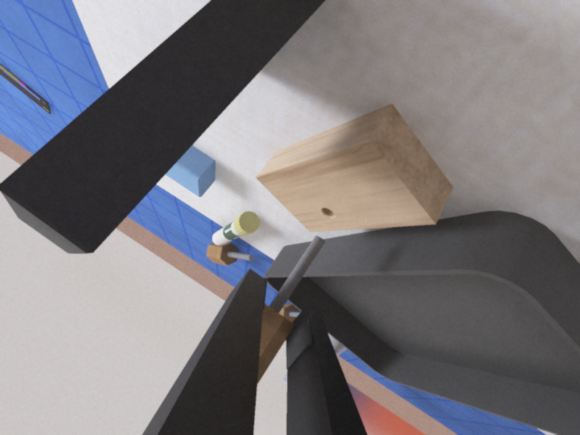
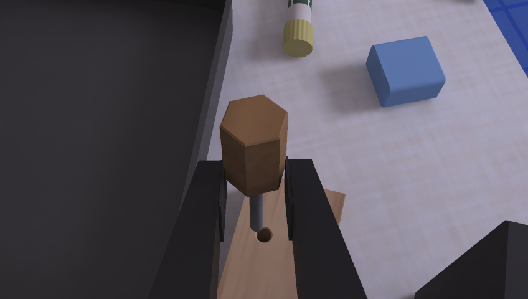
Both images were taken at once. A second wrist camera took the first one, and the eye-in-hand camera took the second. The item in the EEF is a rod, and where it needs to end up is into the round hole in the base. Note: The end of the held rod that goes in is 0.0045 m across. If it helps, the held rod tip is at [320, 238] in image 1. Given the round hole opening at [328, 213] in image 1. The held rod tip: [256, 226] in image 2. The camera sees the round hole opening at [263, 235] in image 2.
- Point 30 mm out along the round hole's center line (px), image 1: [289, 273]
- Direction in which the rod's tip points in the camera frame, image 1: [0.55, -0.81, 0.21]
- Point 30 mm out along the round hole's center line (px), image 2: [267, 206]
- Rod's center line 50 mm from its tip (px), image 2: [254, 135]
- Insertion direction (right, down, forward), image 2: [-0.04, 0.44, 0.90]
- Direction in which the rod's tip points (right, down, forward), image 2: [0.00, 0.61, 0.79]
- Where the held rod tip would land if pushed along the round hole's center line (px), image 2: [256, 235]
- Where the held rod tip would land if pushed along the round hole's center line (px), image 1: [333, 217]

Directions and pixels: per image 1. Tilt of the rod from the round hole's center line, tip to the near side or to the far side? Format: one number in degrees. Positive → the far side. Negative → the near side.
-12

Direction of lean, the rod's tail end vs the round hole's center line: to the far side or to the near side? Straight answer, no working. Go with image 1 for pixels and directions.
Far side

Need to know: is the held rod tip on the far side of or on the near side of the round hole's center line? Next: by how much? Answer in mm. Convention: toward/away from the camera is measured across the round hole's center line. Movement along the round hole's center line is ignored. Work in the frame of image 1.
Far side, 0.4 mm

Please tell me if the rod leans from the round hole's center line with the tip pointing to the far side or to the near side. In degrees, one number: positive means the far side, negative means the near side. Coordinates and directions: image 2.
-11

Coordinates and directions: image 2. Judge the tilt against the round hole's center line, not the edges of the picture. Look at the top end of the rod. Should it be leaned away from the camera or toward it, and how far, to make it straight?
Toward the camera, 11 degrees
